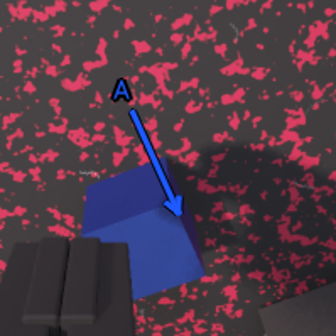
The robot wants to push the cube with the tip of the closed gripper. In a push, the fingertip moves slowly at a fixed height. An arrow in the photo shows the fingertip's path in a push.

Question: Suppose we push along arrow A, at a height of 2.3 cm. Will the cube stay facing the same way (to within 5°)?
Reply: No
